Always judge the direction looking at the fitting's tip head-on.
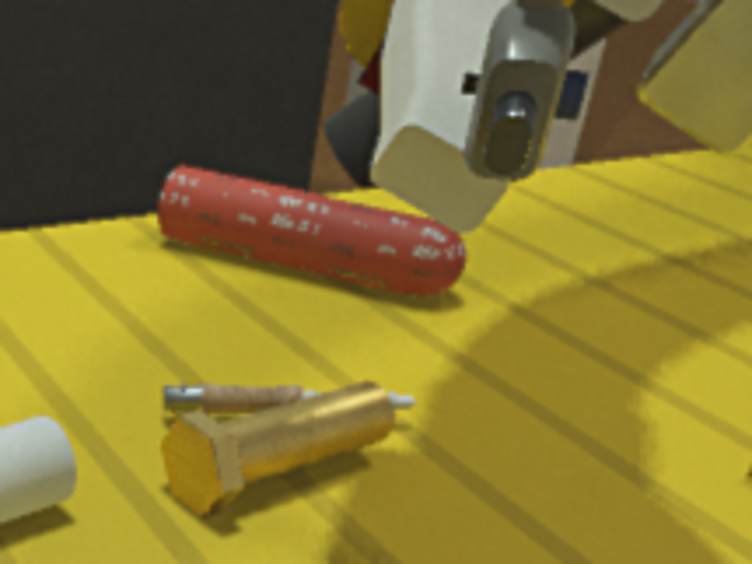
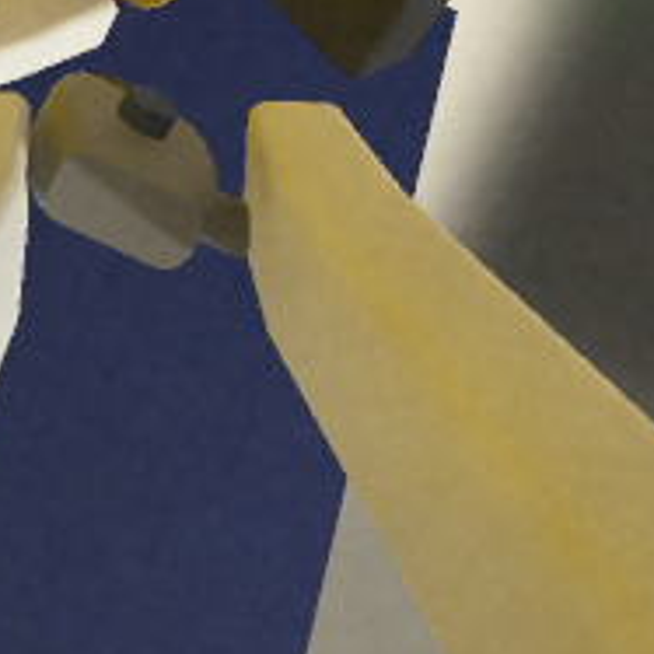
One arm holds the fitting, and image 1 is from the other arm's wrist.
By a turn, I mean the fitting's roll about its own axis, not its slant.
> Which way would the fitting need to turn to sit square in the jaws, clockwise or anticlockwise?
Clockwise

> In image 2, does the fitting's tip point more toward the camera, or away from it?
Away
